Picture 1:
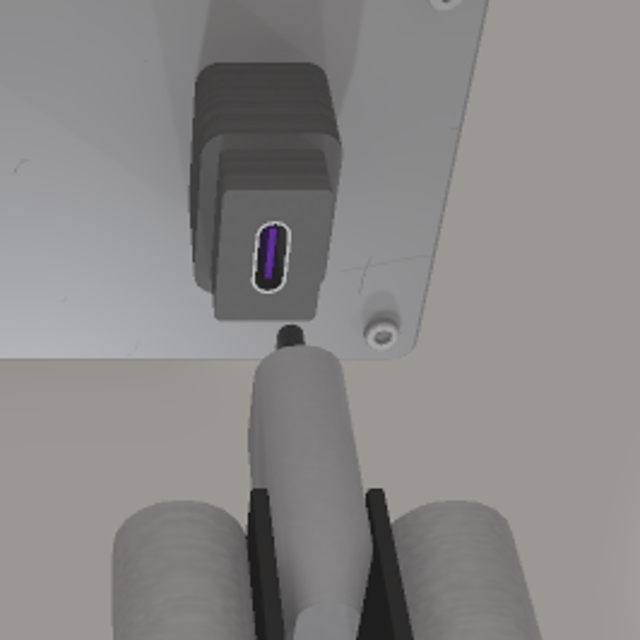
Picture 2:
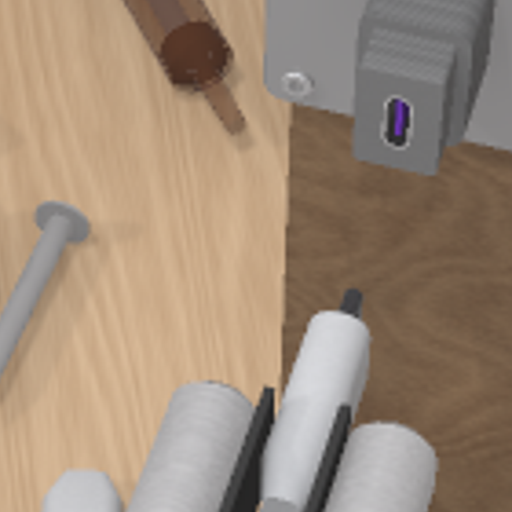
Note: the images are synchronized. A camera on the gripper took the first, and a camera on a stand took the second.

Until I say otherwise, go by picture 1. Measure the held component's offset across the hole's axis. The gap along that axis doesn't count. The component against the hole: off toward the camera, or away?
toward the camera
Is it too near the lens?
Yes
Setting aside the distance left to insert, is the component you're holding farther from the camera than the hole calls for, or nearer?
Nearer
